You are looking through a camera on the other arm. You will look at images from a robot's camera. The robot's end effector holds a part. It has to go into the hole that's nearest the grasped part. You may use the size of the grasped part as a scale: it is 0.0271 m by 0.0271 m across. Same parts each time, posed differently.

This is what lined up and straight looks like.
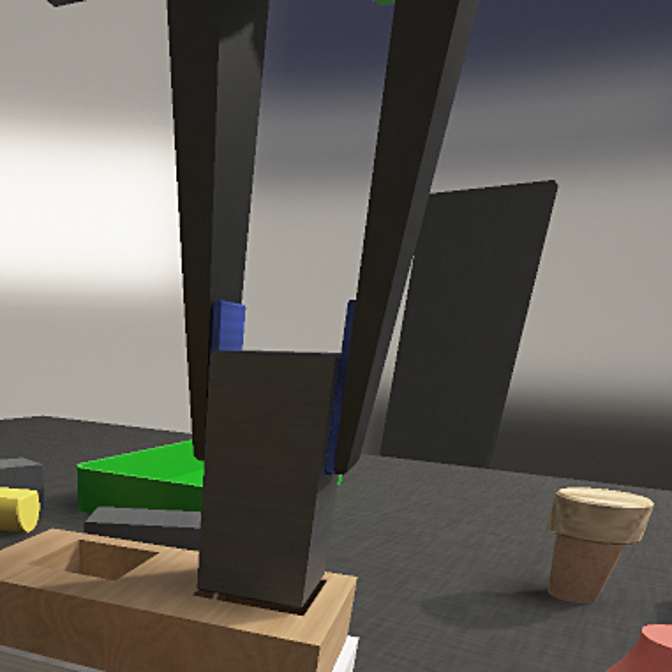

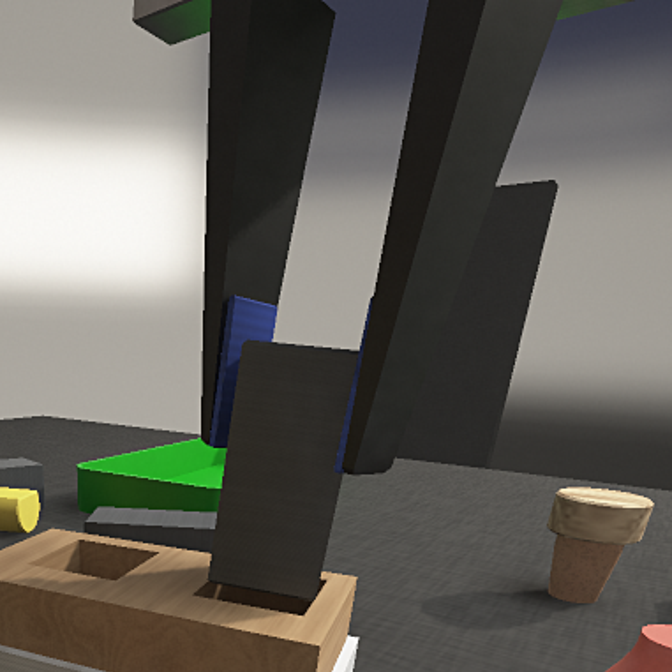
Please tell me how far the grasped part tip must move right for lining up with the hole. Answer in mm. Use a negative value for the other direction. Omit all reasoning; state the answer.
-0.7

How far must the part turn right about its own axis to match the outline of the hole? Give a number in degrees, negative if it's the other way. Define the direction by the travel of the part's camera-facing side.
-9

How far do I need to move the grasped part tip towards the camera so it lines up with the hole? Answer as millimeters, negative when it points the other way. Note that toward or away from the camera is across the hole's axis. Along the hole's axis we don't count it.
2.1

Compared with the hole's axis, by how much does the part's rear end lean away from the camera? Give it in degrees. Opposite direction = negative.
3

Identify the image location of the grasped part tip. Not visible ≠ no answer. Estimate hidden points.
[266, 578]

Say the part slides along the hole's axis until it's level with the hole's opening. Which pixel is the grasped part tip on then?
[265, 584]

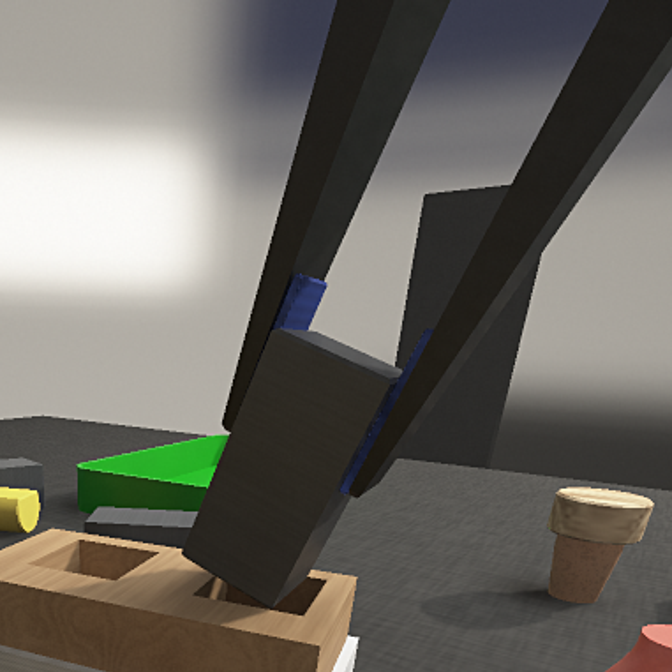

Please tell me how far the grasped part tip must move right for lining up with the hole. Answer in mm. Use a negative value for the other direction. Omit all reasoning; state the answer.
4.9

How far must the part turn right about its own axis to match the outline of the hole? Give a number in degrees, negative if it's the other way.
5

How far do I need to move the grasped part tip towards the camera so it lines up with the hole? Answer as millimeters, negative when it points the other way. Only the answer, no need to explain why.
1.0

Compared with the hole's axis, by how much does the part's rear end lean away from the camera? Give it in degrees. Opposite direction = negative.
-7

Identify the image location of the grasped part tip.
[245, 568]

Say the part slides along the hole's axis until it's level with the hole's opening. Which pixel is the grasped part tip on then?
[243, 584]

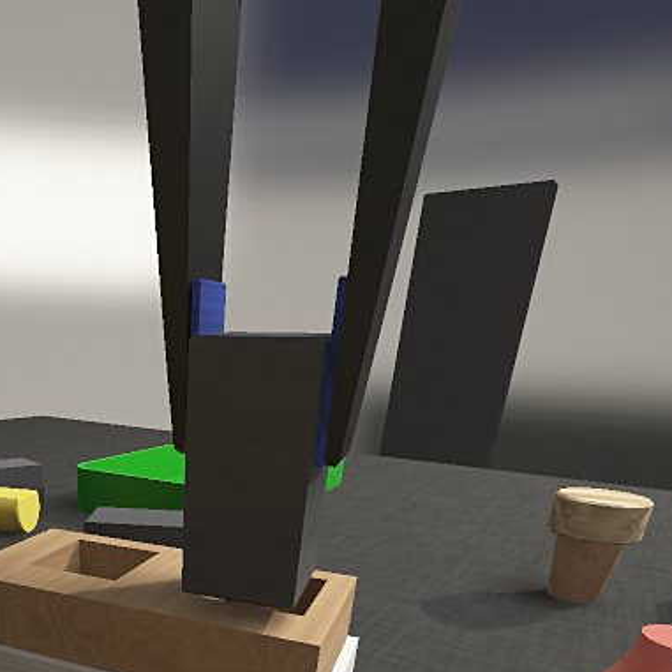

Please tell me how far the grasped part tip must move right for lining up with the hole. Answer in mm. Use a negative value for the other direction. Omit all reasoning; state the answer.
3.1

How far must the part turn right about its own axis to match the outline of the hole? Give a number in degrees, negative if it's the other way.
-2

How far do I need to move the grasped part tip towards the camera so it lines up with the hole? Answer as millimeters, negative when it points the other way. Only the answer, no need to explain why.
-9.2

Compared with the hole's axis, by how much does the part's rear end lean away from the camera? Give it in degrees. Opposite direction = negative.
-2

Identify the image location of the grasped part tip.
[250, 582]

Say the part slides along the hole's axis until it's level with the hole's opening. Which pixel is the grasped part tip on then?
[249, 598]

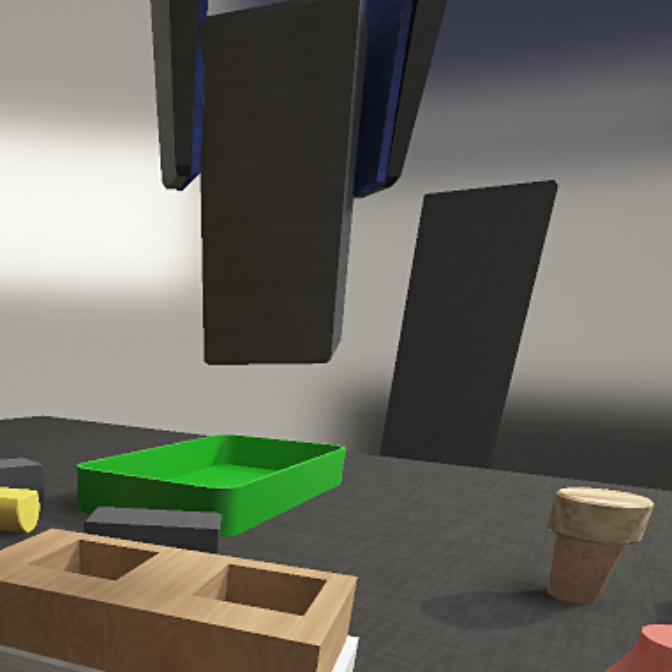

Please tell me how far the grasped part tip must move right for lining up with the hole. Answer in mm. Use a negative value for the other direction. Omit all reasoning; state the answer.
2.5

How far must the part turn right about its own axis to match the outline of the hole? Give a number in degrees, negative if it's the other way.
-7

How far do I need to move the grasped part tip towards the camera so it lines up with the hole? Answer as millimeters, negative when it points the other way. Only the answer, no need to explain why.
1.2

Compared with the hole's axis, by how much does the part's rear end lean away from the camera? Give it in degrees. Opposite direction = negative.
-8

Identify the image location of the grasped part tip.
[275, 354]

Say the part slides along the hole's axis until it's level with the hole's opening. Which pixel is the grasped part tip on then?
[253, 584]

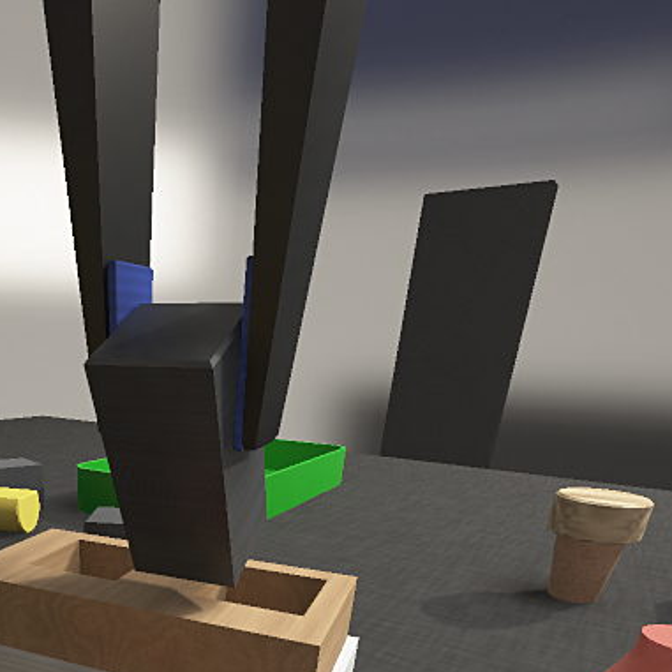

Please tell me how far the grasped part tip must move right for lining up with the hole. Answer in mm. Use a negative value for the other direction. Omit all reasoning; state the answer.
16.6

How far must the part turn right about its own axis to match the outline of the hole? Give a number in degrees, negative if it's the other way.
0

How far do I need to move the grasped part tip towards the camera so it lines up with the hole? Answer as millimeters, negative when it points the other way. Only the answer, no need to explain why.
0.4

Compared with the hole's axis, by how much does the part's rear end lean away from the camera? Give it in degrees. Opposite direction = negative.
-24

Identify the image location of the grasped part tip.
[202, 547]

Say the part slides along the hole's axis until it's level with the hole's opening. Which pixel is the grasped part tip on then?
[200, 582]

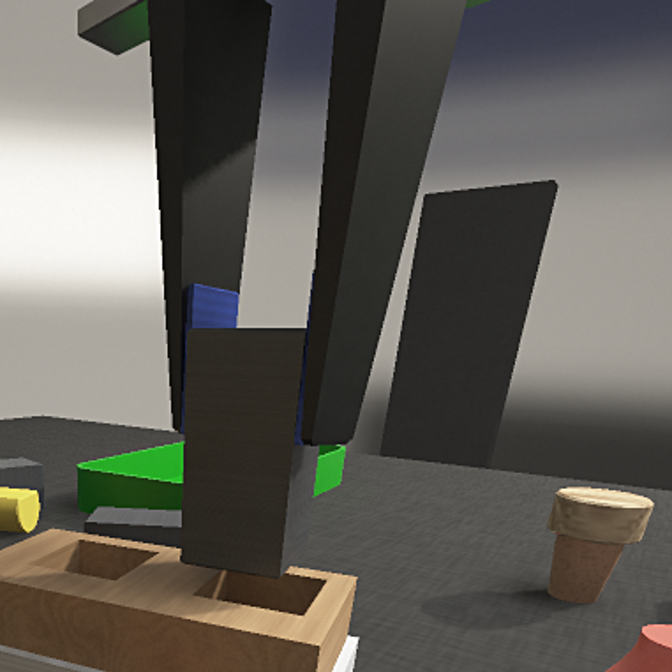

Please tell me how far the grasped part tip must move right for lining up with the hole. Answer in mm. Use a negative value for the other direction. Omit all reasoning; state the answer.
5.3

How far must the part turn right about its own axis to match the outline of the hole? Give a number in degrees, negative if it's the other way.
1

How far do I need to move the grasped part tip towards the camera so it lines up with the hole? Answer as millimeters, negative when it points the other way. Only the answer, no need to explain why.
6.7

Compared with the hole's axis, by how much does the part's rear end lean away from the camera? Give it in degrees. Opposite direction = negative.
0

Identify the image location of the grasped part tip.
[245, 557]

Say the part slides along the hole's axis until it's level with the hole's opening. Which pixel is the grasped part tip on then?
[243, 577]

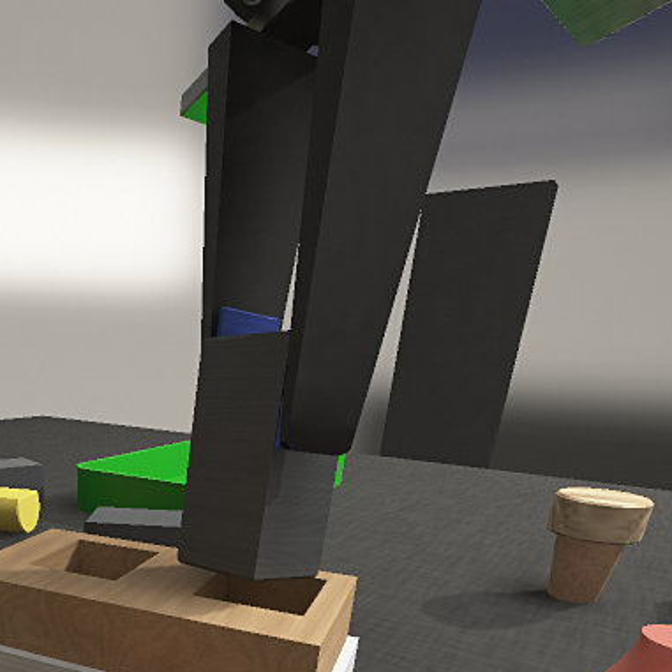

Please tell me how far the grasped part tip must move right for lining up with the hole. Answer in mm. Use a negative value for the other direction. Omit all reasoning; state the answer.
4.6

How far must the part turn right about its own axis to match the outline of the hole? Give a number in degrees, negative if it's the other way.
24

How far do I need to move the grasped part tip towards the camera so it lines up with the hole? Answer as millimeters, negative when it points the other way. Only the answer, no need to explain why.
3.3

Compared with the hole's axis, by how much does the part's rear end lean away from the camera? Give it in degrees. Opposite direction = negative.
10

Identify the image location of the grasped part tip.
[246, 570]

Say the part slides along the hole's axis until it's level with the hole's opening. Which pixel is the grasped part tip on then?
[245, 581]
